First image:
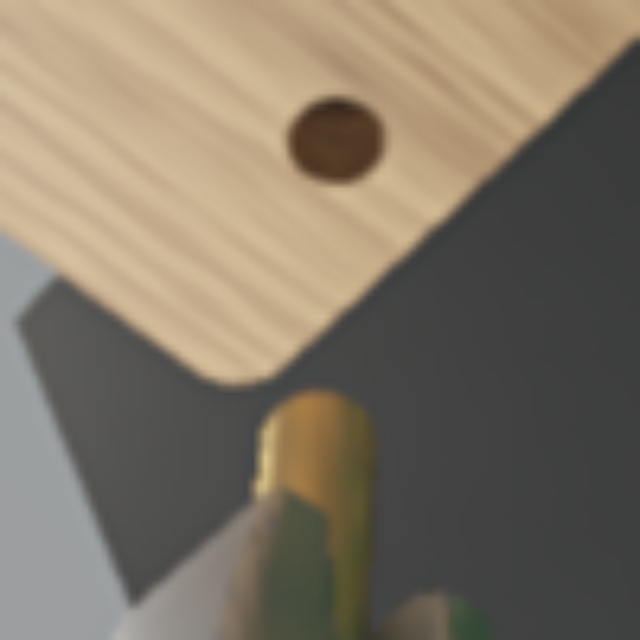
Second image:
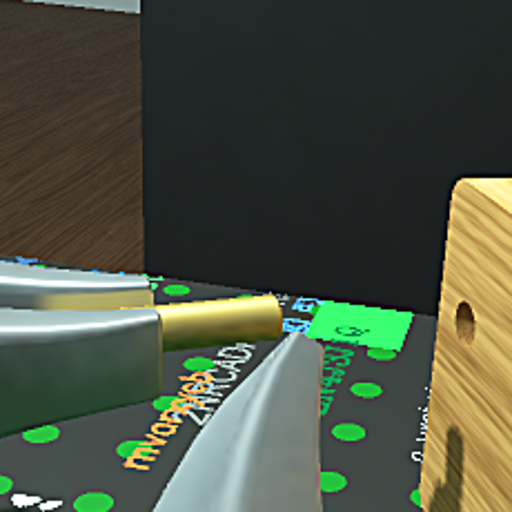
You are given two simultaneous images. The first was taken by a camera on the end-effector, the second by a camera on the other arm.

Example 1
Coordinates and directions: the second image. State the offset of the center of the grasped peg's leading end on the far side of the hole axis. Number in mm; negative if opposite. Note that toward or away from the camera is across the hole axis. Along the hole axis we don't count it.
-0.5
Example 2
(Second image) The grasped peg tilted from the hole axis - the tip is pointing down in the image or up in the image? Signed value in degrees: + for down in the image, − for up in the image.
-1
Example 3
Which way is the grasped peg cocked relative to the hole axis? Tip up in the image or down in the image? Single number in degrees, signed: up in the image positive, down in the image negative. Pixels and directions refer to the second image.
+1
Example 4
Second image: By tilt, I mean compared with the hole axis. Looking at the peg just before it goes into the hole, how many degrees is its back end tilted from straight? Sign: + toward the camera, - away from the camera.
+3°
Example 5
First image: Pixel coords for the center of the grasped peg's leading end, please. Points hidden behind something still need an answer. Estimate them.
(321, 435)
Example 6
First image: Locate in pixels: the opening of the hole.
(336, 141)
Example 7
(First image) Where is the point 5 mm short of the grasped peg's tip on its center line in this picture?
(318, 473)
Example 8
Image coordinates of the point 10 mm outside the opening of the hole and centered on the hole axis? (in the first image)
(338, 197)
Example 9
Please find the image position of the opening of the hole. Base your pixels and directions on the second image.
(465, 324)
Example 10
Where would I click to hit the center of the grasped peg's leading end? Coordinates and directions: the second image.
(276, 317)
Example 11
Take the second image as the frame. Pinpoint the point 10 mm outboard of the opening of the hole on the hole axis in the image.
(419, 327)
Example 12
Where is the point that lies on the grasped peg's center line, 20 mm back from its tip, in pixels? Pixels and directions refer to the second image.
(172, 327)
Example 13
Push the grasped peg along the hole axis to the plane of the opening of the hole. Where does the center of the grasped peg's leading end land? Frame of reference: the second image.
(464, 302)
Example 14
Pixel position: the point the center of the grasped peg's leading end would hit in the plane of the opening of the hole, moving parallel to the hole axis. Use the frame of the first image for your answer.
(318, 179)
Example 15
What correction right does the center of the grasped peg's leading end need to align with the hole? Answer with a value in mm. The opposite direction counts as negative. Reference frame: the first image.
+1.8
